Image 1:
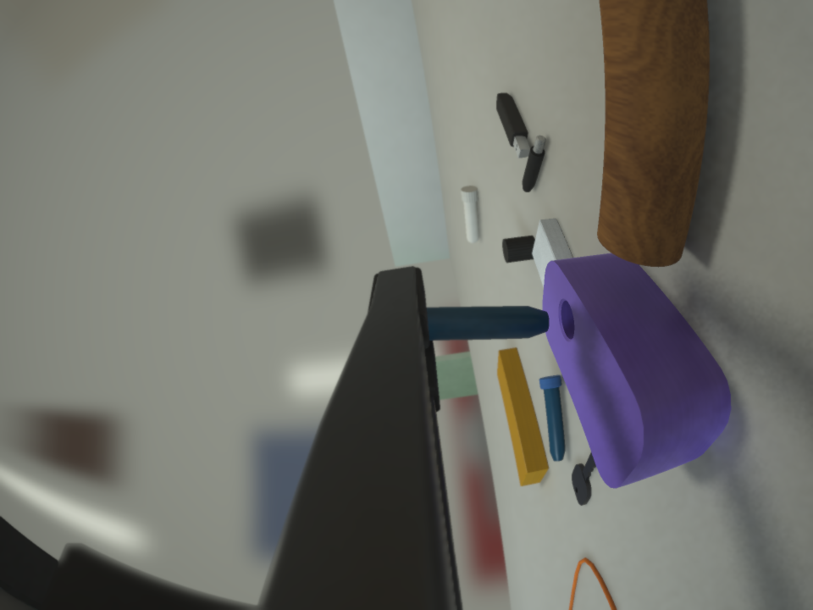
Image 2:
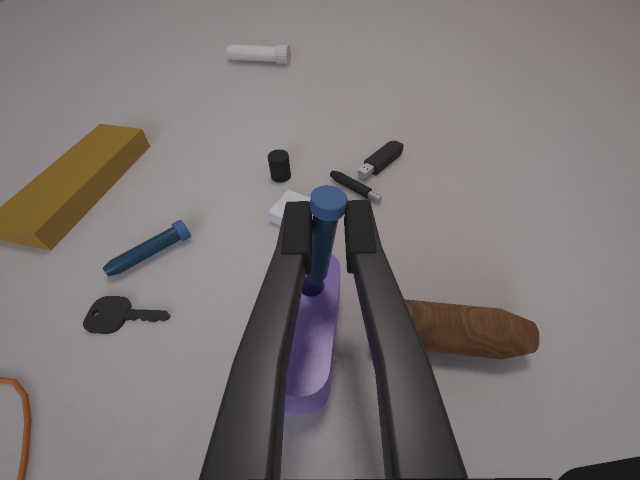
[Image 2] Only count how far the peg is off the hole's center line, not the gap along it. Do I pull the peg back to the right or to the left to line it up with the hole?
left
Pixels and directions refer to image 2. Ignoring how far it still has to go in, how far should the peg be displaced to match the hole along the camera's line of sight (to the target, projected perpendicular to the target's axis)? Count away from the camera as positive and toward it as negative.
+3 mm
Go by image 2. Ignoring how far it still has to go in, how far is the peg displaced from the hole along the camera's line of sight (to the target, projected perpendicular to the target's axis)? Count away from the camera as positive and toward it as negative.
-3 mm
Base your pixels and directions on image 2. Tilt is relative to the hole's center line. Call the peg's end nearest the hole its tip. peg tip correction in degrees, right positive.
8
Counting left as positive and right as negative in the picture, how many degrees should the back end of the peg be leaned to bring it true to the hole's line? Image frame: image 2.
8°
